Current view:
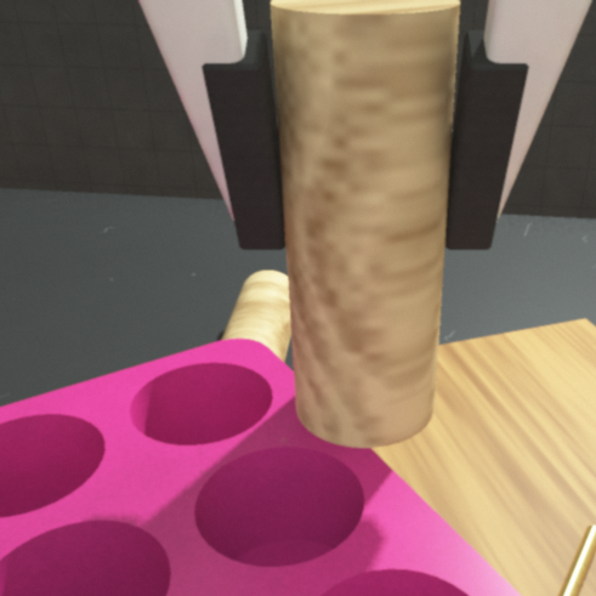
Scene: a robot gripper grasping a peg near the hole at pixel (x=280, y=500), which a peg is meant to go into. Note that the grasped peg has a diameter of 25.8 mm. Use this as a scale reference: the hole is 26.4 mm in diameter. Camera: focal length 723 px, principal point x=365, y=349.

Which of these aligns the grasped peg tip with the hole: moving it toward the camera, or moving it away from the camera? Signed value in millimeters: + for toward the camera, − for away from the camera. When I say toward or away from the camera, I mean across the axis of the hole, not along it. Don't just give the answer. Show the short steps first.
Leading end at x=365, y=403, hole at x=280, y=500
Gap along the axis ≈ 0.1 mm
Pushed straight in, it lands at x=365, y=404
Its miss has a component of 92.3 px away from the camera
Scale that way ≈ 3.74 px/mm
Offset = 92.3 / 3.74 = 24.7 mm
=> 24.7

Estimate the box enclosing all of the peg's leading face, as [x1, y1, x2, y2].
[296, 365, 434, 447]

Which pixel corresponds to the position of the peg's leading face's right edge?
x=433, y=400

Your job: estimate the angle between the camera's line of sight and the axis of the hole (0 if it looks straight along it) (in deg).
47

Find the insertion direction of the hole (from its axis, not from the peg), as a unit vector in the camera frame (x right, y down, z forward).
[0.00, 0.85, 0.53]

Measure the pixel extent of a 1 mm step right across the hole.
6.4

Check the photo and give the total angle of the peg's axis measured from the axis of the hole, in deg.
0
